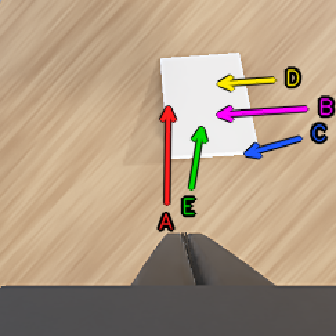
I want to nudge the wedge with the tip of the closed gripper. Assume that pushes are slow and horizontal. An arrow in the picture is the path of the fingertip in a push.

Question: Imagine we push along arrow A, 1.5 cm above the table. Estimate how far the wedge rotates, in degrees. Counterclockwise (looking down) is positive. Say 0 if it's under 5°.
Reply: -42
